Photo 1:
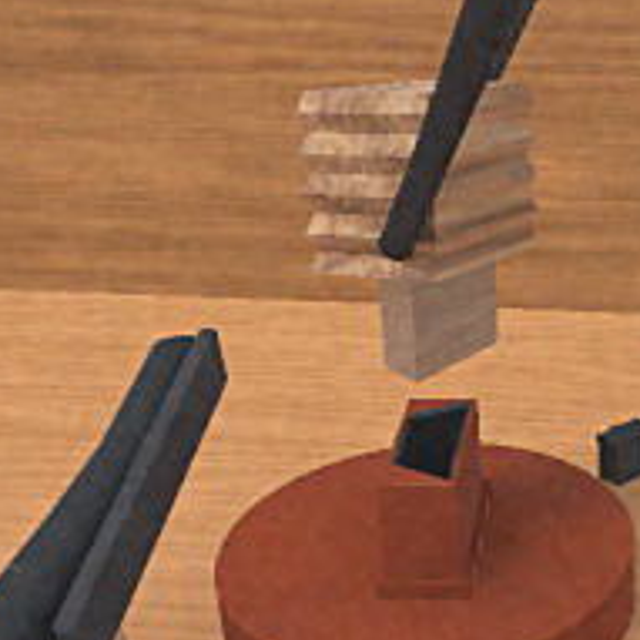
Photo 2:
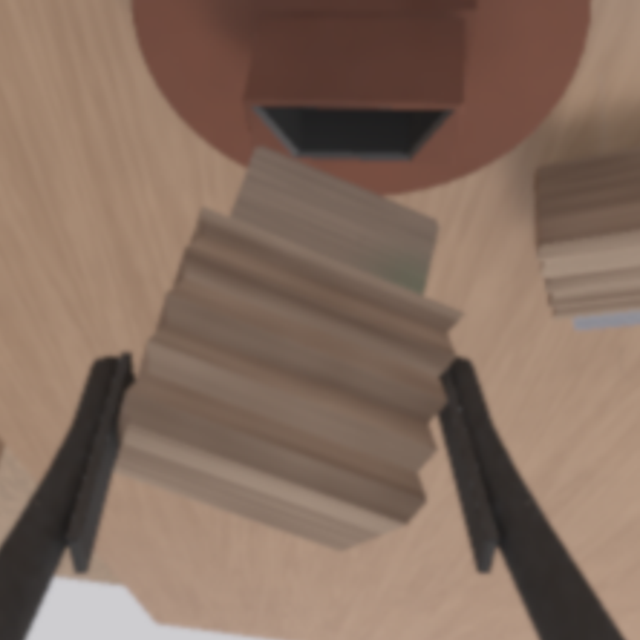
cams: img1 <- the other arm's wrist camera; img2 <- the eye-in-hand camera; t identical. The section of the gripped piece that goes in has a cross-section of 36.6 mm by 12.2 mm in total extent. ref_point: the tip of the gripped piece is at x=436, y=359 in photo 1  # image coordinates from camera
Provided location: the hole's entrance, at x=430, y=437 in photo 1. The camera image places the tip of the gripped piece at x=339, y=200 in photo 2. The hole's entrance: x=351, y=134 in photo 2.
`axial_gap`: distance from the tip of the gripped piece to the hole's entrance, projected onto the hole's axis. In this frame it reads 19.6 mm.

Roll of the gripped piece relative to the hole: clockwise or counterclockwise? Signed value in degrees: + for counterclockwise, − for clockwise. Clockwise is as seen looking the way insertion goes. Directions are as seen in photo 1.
-22
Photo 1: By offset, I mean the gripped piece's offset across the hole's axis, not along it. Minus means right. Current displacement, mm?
-3 mm
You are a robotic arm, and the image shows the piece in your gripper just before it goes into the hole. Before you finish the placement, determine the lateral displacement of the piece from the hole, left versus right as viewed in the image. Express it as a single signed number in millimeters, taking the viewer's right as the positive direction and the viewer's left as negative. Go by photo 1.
+3 mm
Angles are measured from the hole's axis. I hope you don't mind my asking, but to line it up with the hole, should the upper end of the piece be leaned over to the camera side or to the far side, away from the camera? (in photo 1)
Camera side
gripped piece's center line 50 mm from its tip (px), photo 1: x=423, y=134
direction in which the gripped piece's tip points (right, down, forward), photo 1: [0.01, 0.96, 0.27]
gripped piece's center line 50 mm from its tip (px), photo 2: x=266, y=438
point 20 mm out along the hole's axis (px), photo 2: x=342, y=211
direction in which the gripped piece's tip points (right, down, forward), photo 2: [0.27, -0.87, 0.42]
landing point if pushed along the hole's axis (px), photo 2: x=349, y=125
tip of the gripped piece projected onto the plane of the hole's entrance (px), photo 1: x=442, y=437
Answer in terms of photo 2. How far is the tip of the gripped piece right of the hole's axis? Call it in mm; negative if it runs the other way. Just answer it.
-1
